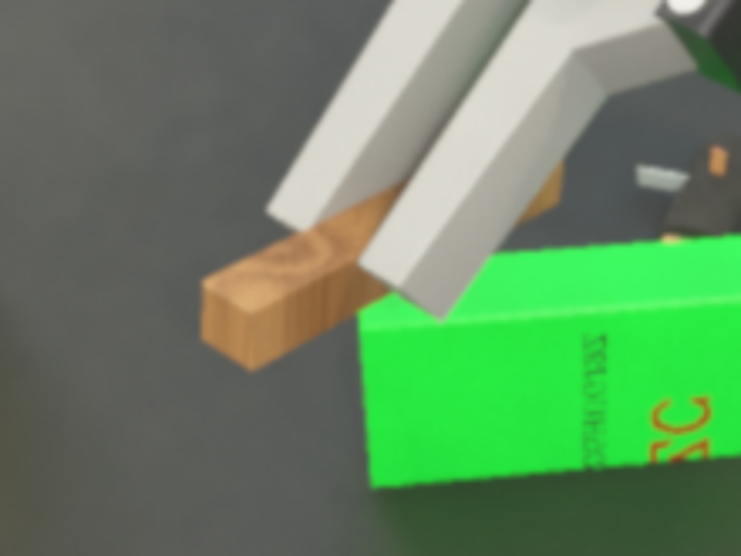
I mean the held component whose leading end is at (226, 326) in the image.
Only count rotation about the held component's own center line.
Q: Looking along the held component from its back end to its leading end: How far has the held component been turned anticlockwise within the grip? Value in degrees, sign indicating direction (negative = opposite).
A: 0
